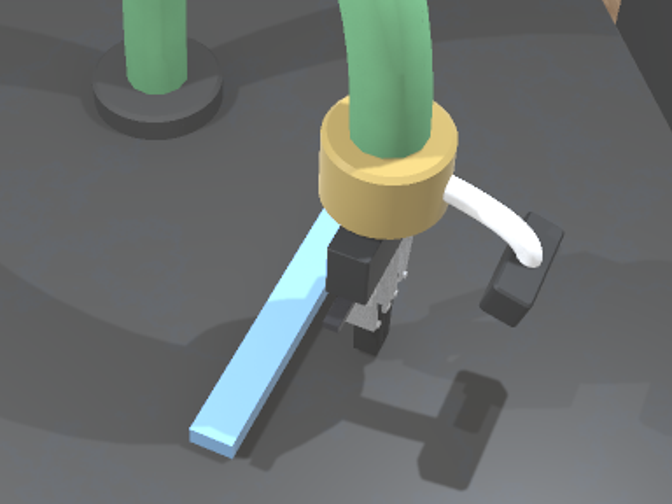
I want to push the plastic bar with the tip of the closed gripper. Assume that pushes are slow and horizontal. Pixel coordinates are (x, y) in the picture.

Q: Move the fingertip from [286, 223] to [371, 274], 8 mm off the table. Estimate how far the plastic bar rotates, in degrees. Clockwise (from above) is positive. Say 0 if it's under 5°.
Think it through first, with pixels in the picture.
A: In the picture, it goes mostly right.
The center of mass is at [288, 312].
The push's line passes above the center of mass.
Pushing right, above the center of mass, turns it clockwise.
Answer: 27
